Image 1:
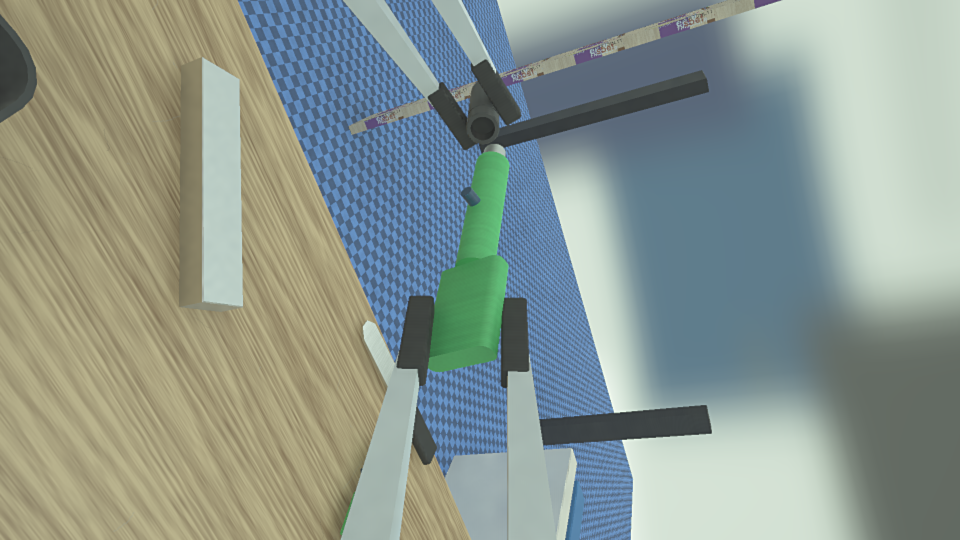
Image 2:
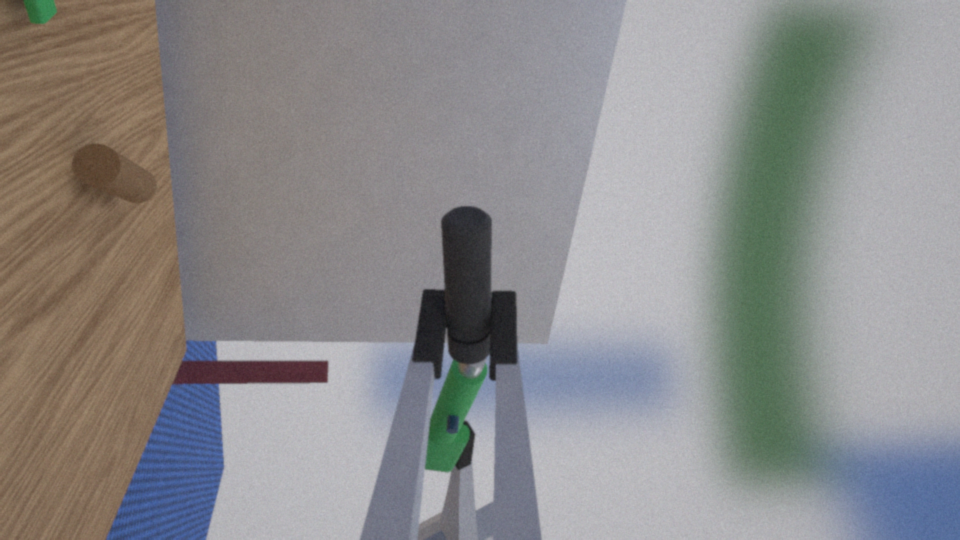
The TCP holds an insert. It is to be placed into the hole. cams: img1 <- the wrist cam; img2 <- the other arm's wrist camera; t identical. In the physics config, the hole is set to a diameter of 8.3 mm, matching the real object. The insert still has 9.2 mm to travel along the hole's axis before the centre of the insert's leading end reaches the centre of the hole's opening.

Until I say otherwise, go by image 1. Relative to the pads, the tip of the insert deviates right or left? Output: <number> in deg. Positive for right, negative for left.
5
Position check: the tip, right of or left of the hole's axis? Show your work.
Tip at [494, 152], hole at [482, 128]
Gap along the axis ≈ 9.2 mm
Pushed straight in, it lands at [495, 142]
Its miss has a component of 12.7 px right
Scale that way ≈ 2.93 px/mm
Offset = 12.7 / 2.93 = 4.3 mm
Answer: right
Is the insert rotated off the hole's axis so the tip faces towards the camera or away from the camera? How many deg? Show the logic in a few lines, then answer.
Tip at [494, 152]
50 mm back along its center line: [474, 267]
If it were straight, that would be at [493, 224]
The difference has a component of 48.0 px away from the camera
At about 3.23 px/mm, that's 48.0 / 3.23 = 14.9 mm
Its back end leans asin(14.9 / 50) = 17° that way, so its tip points towards the camera
Answer: towards, 17°
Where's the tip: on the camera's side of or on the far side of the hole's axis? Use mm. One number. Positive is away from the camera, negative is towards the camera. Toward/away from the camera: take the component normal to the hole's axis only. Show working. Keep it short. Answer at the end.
Image 1: tip at [494, 152], hole at [482, 128]
Image 2: tip at [474, 356], hole at [469, 349]
Let g be the gap along the axis, d the offset away from image 1's camera, and s the offset to the right in image 1
s ≈ 4.3 mm
In image 1 it looks 7.3 mm out along the axis: 0.33 g + 0.94 d - 0.03 s = 7.3
In image 2 it looks 2.0 mm out along the axis: 0.7 g - 0.62 d - 0.36 s = 2.0
Solving: g = 9.2 mm, d = 4.7 mm
Answer: 4.7
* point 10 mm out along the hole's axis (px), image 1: [482, 139]
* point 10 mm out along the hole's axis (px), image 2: [469, 374]
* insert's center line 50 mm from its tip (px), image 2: [442, 429]
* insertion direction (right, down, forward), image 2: [0.00, -0.79, -0.62]
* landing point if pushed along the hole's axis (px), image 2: [474, 333]
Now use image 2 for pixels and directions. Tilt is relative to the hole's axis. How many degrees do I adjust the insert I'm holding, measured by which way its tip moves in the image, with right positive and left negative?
-13°
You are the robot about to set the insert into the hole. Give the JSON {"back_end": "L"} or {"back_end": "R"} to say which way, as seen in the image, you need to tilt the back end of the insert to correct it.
{"back_end": "R"}
